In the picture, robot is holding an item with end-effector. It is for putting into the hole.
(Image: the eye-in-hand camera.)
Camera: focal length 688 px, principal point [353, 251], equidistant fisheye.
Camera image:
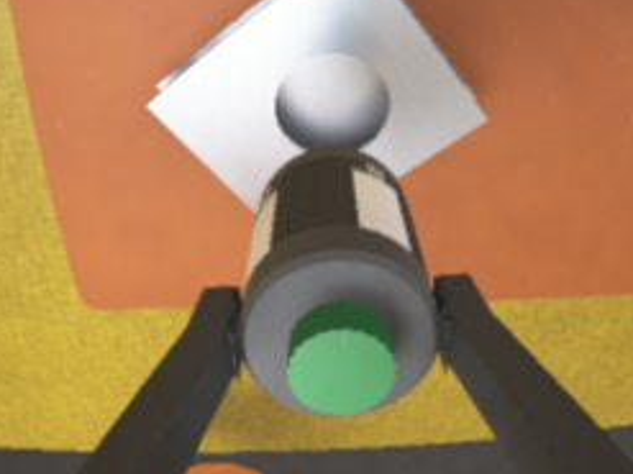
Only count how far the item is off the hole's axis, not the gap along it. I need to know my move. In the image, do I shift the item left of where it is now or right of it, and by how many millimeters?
Right of it, 2 mm
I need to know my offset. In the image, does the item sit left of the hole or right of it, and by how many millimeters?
Left of it, 2 mm
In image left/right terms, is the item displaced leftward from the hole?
Yes
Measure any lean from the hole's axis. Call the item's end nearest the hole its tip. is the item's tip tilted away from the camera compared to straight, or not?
yes
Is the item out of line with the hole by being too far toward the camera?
Yes
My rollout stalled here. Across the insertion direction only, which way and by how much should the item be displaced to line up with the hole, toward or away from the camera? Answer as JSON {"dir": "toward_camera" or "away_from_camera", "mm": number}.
{"dir": "away_from_camera", "mm": 2}
